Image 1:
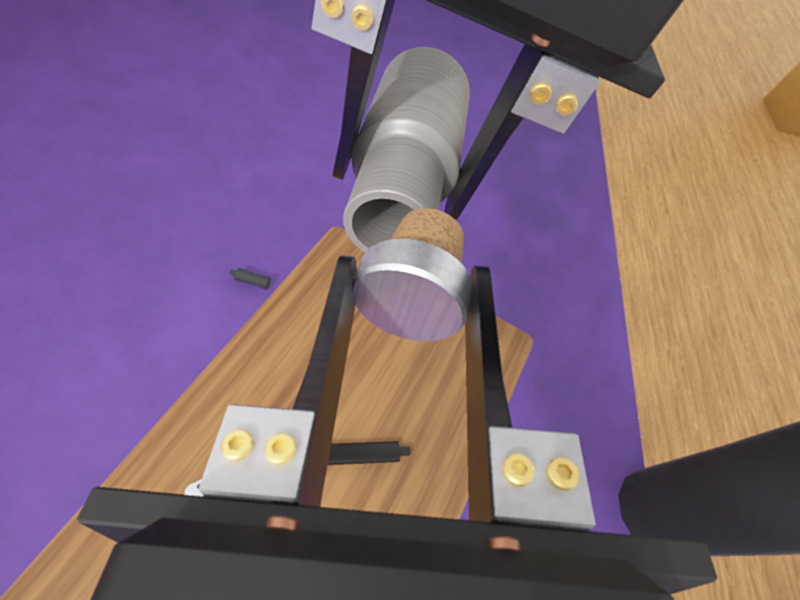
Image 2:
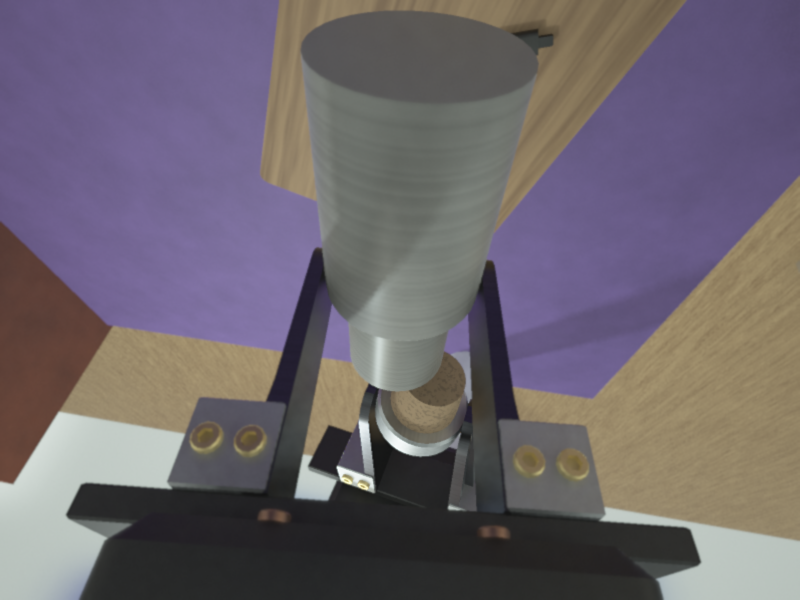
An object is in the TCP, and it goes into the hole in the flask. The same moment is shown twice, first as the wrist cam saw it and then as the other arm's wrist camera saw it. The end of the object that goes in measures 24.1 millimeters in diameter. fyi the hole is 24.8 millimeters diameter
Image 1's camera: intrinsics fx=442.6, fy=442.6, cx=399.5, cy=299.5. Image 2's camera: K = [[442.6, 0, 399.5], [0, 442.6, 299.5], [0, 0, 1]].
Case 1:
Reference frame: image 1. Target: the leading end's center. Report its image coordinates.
x=431, y=234

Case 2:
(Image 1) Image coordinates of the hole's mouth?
x=388, y=228

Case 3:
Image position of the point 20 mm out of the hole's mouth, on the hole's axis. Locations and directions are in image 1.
x=376, y=272

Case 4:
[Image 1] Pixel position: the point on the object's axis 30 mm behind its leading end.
x=406, y=306

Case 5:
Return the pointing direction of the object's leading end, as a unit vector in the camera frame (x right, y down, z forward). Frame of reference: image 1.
[0.27, -0.77, 0.58]

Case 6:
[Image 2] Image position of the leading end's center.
x=434, y=376

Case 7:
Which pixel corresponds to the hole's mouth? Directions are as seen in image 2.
x=396, y=351

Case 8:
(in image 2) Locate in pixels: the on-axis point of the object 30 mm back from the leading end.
x=418, y=412

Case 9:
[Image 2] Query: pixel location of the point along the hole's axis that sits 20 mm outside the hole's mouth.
x=394, y=381

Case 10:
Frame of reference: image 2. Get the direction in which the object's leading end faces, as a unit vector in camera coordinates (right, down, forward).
[0.14, -0.59, -0.79]

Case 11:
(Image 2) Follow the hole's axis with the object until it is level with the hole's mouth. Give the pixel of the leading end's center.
x=435, y=371

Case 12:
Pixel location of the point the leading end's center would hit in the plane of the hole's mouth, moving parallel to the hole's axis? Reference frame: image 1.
x=432, y=228

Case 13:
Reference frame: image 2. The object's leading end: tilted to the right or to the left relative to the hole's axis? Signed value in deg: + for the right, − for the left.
6

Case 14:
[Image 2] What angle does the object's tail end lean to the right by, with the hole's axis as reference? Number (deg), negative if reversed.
-6

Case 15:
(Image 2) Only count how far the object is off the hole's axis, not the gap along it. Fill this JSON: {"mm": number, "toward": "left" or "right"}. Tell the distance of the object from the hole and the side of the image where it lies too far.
{"mm": 13.7, "toward": "right"}

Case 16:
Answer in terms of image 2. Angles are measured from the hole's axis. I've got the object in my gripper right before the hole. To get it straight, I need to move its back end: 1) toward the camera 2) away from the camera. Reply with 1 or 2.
1

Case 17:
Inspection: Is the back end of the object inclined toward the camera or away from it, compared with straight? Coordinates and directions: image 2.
The back end is inclined 3° away from the camera.

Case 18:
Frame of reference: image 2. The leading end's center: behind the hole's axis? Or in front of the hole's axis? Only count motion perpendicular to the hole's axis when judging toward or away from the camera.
in front

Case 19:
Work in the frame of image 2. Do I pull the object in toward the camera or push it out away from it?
Push it out away from the camera, 5.8 mm.
